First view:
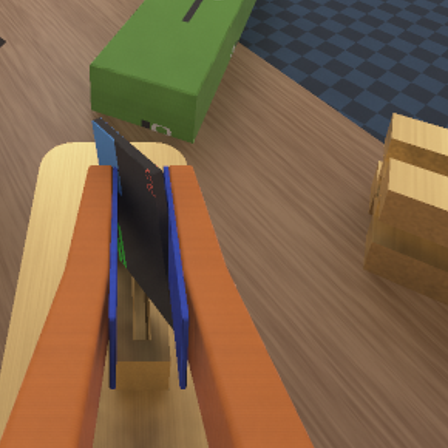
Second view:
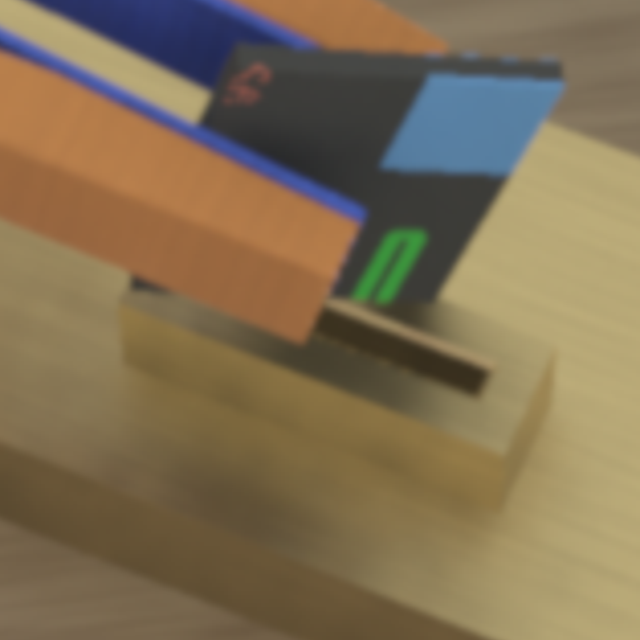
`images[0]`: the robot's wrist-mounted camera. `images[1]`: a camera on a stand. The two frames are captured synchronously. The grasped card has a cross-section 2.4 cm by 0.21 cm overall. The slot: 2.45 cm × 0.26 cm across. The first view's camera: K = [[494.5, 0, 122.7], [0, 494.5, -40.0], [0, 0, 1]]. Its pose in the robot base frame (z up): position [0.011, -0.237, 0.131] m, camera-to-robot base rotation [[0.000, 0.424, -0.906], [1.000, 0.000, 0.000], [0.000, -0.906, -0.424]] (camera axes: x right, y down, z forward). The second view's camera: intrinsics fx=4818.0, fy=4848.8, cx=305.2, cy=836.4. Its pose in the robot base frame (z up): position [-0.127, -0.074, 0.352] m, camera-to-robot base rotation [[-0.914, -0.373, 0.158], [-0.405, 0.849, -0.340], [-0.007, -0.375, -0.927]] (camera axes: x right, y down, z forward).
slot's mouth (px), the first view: (140, 274)
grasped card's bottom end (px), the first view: (144, 283)
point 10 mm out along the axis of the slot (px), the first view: (140, 243)
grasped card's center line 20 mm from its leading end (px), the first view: (131, 197)
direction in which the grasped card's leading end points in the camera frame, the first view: [0.13, 0.97, 0.19]
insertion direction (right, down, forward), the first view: [0.00, 0.91, 0.42]
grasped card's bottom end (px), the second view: (282, 286)
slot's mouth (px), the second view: (336, 322)
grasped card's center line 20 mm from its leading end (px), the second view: (354, 151)
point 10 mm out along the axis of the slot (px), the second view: (336, 259)
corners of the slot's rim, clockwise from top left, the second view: (198, 252), (490, 366), (477, 394), (183, 279)
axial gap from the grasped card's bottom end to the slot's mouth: 3.7 mm
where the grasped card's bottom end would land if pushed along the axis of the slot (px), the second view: (282, 309)
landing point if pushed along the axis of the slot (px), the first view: (143, 295)

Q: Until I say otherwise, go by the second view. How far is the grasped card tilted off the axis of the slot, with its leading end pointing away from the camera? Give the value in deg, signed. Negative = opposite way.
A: -1

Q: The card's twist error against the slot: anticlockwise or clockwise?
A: The twist error is anticlockwise.

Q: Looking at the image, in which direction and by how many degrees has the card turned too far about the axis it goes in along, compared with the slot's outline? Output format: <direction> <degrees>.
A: counterclockwise 30

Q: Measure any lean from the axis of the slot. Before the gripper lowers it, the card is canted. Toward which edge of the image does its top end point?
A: Right

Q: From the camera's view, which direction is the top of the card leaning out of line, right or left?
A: Right

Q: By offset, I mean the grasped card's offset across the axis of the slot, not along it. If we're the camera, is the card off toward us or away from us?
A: away from us

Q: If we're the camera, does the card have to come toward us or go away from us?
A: toward us

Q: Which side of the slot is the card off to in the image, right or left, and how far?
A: Left, 4.1 mm

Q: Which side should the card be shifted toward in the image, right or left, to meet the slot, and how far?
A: Right, 4.1 mm

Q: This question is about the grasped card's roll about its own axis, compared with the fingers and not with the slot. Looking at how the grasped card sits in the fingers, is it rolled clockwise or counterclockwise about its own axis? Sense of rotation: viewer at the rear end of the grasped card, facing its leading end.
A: counterclockwise

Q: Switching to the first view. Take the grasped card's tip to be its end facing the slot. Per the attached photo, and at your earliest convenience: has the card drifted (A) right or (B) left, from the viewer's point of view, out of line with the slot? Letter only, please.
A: A

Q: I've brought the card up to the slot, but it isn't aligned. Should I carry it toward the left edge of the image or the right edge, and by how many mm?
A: The left edge, 0.9 mm

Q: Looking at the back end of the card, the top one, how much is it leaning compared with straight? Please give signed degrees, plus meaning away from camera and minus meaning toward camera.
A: +14°

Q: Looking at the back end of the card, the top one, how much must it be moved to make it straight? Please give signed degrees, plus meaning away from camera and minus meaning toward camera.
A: -14°
